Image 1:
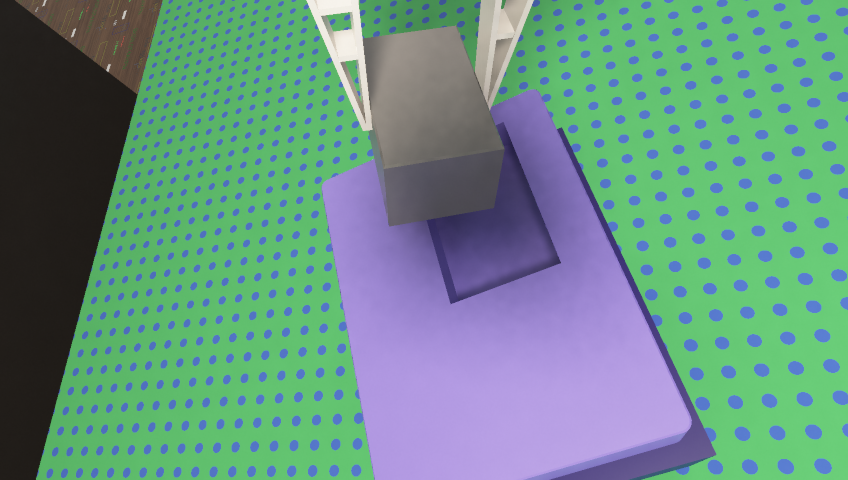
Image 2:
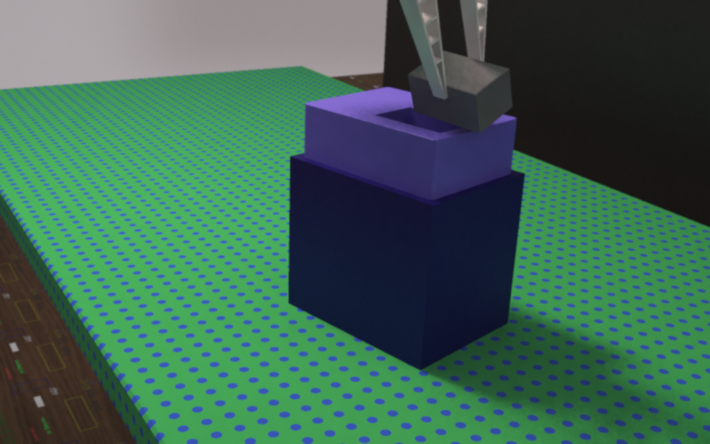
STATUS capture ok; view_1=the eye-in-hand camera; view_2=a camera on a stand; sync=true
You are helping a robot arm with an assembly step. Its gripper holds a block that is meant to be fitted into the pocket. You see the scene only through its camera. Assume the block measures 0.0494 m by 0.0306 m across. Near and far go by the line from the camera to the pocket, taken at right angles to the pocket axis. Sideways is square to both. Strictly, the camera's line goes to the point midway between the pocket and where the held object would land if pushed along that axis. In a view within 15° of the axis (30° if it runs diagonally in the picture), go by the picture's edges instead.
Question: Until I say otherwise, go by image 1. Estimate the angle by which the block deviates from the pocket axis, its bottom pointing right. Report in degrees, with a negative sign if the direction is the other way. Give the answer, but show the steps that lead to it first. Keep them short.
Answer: Bottom at (423,153)
20 mm back along its center line: (423,105)
If it were straight, that would be at (398,116)
The difference has a component of 26.9 px right
At about 3.62 px/mm, that's 26.9 / 3.62 = 7.4 mm
Its rear end leans asin(7.4 / 20) = 22° that way, so its bottom points left
So: -22

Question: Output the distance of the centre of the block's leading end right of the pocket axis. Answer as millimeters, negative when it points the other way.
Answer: -5.1

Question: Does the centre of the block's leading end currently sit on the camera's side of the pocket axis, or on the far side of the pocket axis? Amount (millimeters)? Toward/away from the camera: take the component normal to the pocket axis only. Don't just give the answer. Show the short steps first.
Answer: Image 1: bottom at (423,153), pocket at (478,208)
Image 2: bottom at (462,109), pocket at (424,119)
Let g be the gap along the axis, d the offset away from image 1's camera, and s the offset to the right in image 1
s ≈ -5.1 mm
In image 1 it looks 23.1 mm out along the axis: 0.51 g + 0.86 d + 0.03 s = 23.1
In image 2 it looks 7.0 mm out along the axis: 0.97 g - 0.11 d - 0.22 s = 7.0
Solving: g = 8.6 mm, d = 22.0 mm
So: 22.0 mm to the far side

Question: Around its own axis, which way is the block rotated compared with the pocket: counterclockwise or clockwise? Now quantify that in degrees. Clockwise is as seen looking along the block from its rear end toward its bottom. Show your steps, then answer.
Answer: Across its bottom, its midline runs from (376,161) to (470,146)
Matched to the pocket, that would run from (376,162) to (469,145)
So it's rolled about 1° clockwise
So: 1° clockwise
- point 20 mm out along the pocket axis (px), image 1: (459,176)
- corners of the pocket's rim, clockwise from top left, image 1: (410,162), (503,121), (561,263), (450,304)
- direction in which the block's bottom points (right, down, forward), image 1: [0.00, 0.54, 0.84]
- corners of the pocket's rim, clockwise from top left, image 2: (374,115), (409,107), (475,123), (440,133)
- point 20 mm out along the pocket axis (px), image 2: (426,86)
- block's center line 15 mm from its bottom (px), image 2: (459,87)
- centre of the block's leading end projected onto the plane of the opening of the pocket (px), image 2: (461,123)
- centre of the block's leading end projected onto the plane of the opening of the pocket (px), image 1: (433,167)

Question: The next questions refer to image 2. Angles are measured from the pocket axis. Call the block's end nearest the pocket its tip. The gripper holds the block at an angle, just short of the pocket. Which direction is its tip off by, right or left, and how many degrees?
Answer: Right, 11 degrees
